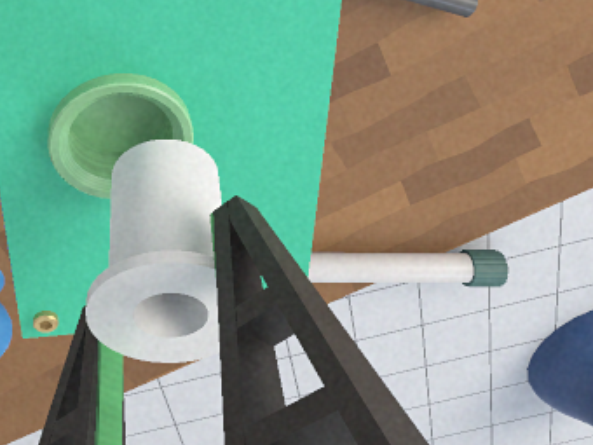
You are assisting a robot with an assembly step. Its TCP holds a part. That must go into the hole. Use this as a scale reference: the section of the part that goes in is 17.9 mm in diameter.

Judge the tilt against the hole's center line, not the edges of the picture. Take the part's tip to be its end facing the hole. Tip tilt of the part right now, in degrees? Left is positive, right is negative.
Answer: -6°
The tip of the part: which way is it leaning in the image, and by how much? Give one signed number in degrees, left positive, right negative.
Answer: -6°
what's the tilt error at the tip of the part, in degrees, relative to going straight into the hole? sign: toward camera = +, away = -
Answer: +6°
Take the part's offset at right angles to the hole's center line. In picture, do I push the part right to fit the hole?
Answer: No
